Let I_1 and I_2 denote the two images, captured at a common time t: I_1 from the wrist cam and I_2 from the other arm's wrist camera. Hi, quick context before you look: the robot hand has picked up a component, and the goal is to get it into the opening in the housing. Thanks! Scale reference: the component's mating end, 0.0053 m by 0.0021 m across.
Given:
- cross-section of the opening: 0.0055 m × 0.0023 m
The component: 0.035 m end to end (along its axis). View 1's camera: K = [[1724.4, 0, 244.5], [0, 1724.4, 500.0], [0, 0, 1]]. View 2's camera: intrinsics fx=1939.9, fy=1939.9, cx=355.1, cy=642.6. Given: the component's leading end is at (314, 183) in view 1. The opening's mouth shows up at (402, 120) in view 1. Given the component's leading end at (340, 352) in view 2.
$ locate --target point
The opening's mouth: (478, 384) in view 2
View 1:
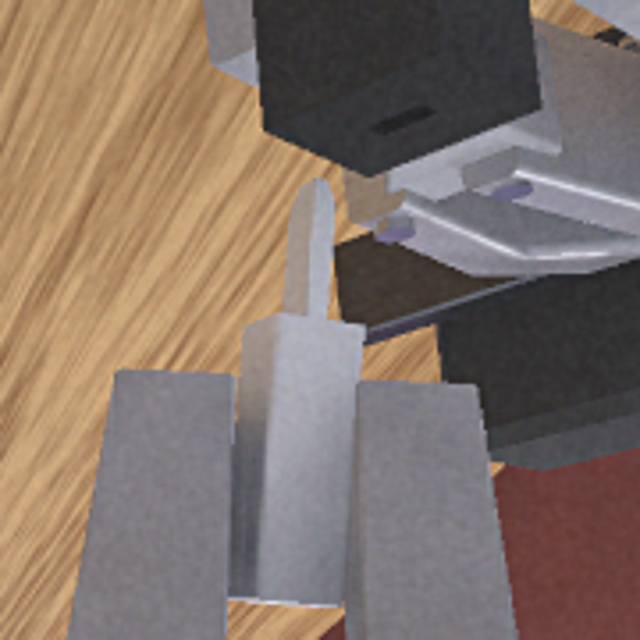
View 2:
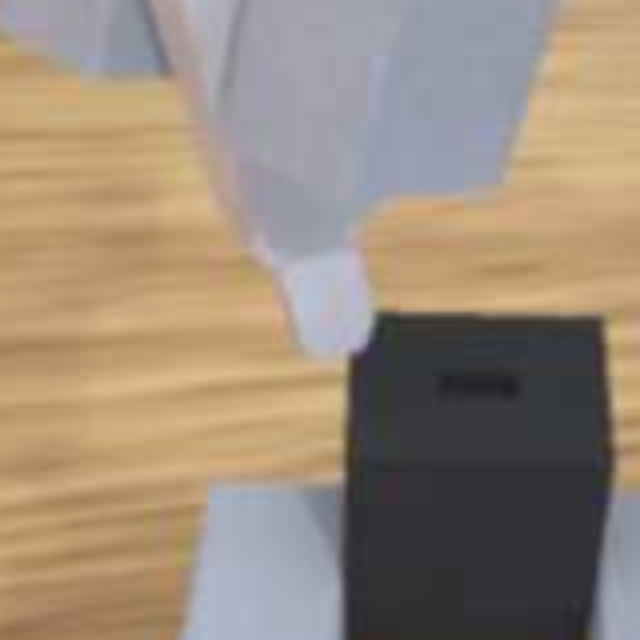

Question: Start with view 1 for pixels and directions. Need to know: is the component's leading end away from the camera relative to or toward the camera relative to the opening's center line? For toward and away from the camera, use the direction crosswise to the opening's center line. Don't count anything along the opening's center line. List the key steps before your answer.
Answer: View 1: tip at (314, 183), opening at (402, 120)
View 2: tip at (340, 352), opening at (478, 384)
Let g be the gap along the axis, d the offset away from view 1's camera, and s the offset to the right in view 1
s ≈ -7.7 mm
In view 1 it looks 4.2 mm out along the axis: 0.91 g + 0.42 d + 0.01 s = 4.2
In view 2 it looks 1.5 mm out along the axis: 0.73 g - 0.58 d - 0.35 s = 1.5
Solving: g = 2.4 mm, d = 5.0 mm
Answer: away
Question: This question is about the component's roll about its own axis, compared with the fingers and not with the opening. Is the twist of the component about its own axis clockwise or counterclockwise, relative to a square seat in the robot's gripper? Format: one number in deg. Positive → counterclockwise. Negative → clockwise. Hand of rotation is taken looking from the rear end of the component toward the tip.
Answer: -20
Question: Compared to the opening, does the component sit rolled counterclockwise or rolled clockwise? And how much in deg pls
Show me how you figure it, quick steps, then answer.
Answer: Across its tip, its midline runs from (307, 181) to (321, 184)
Matched to the opening, that would run from (309, 181) to (318, 184)
So it's rolled about 28° counterclockwise
Answer: counterclockwise, 28°
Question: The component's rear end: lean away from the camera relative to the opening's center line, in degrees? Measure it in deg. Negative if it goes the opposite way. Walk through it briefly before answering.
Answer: If it were straight, the component would be seen about 67° from end-on
It's seen about 75° from end-on
Its rear end leans 75 - 67 = 8° away from the camera, so its tip points toward the camera
Answer: 8
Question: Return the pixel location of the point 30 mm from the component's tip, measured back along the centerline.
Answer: (286, 539)
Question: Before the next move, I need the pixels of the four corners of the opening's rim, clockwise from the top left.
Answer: (366, 127), (422, 104), (438, 112), (383, 135)
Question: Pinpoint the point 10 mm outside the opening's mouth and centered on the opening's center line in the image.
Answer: (414, 236)
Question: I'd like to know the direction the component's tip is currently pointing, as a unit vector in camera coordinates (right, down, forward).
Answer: [0.08, -0.99, 0.08]
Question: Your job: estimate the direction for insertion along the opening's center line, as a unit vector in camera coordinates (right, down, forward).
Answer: [-0.07, -0.97, 0.23]
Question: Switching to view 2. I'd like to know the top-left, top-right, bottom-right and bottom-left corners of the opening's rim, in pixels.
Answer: (436, 371), (519, 373), (520, 397), (436, 395)
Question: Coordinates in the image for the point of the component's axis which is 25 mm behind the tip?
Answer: (247, 25)
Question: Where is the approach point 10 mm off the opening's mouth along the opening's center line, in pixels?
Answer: (487, 266)
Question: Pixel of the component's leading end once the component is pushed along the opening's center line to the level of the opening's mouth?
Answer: (340, 378)
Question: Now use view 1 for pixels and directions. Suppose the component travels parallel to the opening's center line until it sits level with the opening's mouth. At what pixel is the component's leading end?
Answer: (312, 156)
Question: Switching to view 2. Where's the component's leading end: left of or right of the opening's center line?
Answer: left
